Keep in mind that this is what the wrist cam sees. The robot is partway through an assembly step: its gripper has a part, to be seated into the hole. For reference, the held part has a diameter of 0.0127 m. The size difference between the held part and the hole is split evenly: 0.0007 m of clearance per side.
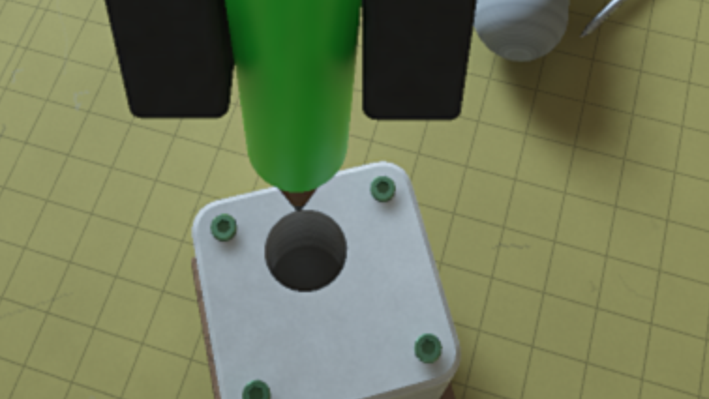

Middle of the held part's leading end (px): (298, 207)
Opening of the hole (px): (306, 250)
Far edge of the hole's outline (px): (304, 209)
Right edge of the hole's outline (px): (347, 247)
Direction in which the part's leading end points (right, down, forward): [-0.05, 0.51, 0.86]
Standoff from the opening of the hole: 25.0 mm
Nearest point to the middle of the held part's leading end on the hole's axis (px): (304, 201)
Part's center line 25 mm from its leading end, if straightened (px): (296, 143)
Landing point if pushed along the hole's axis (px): (300, 255)
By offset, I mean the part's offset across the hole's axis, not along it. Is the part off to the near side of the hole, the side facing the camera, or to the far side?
near
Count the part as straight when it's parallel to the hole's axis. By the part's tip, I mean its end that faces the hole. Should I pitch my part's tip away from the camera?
No.
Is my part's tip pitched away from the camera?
Yes.
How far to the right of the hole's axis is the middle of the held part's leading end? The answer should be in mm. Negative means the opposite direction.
-0.9
